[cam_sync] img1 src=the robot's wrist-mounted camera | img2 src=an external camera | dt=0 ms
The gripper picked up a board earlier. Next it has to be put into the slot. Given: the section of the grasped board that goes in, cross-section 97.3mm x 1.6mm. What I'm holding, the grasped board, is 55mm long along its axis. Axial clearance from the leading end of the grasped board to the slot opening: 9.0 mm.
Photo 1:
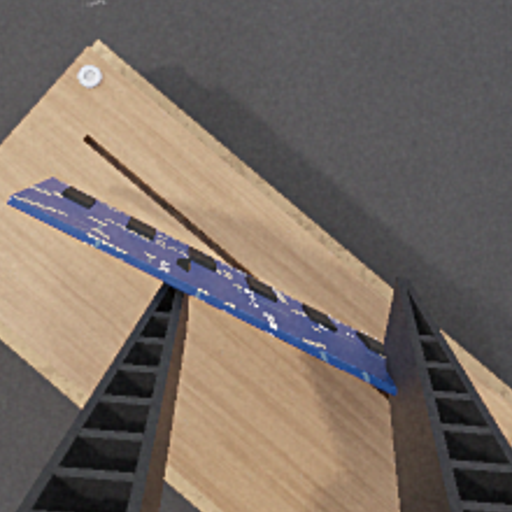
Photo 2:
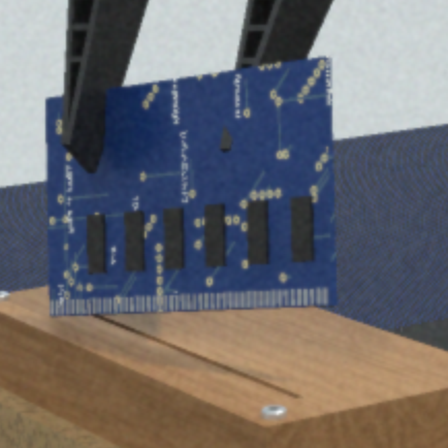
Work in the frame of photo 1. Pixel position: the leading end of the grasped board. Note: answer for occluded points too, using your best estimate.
(246, 277)
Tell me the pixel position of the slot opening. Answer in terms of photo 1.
(239, 268)
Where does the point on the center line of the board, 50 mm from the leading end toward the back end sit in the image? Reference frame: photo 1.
(267, 323)
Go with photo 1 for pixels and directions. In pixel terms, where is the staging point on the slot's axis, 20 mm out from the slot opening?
(240, 259)
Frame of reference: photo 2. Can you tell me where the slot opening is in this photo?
(187, 352)
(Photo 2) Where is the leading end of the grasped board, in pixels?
(183, 311)
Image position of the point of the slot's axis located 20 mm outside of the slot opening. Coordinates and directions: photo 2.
(183, 268)
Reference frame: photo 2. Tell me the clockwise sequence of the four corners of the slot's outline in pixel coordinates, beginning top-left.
(91, 315), (98, 314), (298, 394), (290, 396)
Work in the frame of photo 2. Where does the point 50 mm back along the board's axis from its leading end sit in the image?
(179, 98)
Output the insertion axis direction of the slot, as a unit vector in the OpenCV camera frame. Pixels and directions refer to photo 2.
[0.05, 0.98, 0.21]
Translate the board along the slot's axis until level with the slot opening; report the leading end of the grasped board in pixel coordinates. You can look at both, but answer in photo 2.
(185, 348)
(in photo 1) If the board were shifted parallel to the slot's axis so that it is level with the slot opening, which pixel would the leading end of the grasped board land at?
(246, 281)
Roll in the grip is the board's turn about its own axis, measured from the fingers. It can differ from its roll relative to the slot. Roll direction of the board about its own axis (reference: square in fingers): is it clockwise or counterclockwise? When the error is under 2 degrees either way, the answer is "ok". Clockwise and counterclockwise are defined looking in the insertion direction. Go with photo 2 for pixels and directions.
Clockwise
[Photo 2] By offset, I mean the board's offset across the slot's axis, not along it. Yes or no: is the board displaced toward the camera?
No
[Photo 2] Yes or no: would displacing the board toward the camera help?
Yes
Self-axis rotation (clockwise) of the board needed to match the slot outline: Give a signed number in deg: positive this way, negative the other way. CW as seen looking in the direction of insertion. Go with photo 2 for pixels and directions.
13.5
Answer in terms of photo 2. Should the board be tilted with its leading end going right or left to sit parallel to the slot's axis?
Right
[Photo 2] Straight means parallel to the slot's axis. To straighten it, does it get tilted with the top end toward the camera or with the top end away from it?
Top toward
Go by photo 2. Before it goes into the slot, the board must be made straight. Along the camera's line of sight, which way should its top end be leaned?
Toward the camera
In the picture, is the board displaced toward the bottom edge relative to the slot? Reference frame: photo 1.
Yes
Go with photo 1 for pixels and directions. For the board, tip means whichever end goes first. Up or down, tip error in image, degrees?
Up 14.3°
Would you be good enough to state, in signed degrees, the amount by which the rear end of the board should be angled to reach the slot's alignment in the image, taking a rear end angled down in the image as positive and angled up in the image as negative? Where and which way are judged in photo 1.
-14.3°
